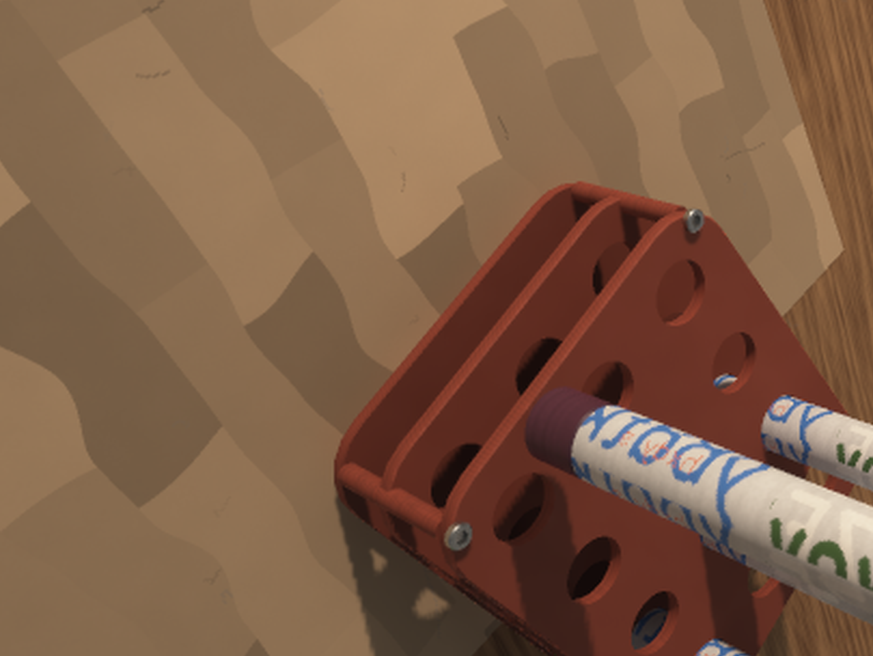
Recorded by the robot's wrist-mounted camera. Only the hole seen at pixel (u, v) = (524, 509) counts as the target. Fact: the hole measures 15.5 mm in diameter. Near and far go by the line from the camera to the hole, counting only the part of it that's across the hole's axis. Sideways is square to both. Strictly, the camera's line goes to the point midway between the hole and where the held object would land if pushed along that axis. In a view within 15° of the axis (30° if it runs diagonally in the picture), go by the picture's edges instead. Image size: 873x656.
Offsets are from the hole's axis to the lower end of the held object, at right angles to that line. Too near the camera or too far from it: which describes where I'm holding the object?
Too near the camera.
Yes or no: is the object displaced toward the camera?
Yes
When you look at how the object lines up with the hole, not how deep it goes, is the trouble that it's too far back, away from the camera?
No
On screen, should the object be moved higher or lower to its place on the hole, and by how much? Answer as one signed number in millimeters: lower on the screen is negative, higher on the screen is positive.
-17.4 mm
